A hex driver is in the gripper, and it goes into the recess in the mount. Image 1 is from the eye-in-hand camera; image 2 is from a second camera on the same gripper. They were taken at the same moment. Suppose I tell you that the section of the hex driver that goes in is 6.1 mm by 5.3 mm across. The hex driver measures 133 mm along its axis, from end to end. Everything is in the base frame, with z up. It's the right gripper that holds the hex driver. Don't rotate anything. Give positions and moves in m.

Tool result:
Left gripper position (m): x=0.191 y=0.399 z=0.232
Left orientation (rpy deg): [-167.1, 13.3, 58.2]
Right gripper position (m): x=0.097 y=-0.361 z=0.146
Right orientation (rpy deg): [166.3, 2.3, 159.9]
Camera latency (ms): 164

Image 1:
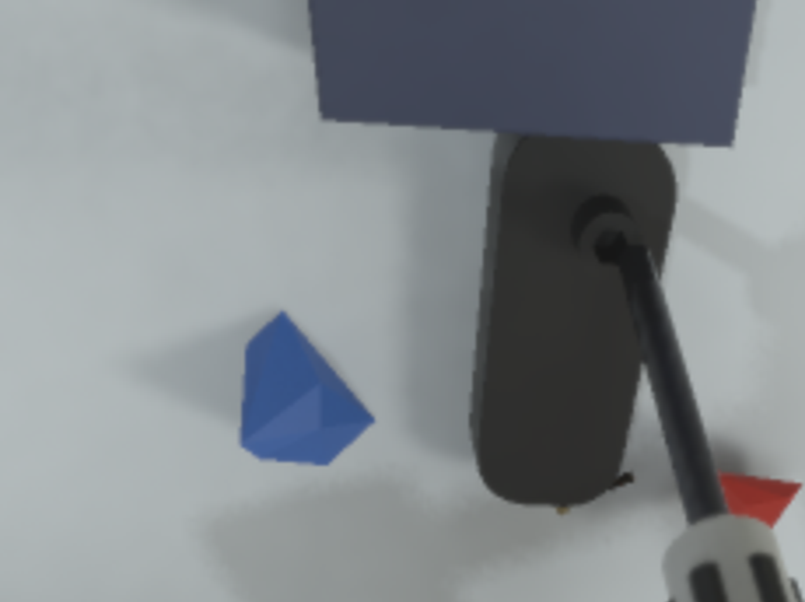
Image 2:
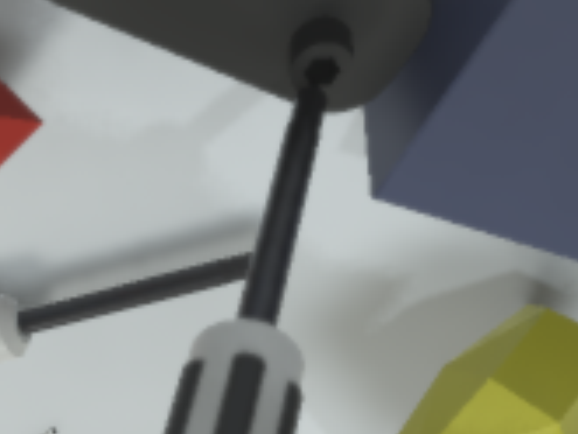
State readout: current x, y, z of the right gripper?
x=0.097 y=-0.361 z=0.146
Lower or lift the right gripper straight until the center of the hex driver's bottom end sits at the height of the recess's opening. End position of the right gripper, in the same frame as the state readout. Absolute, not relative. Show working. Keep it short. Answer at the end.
Now at x=0.097 y=-0.361 z=0.146
Move by x=0.000 y=0.000 z=-0.003
x: 0.097 + 0.000 = 0.097
y: -0.361 + 0.000 = -0.361
z: 0.146 - 0.003 = 0.143
So: x=0.097 y=-0.361 z=0.143
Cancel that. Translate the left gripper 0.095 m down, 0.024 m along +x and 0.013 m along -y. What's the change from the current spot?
x=0.024 y=-0.013 z=-0.095
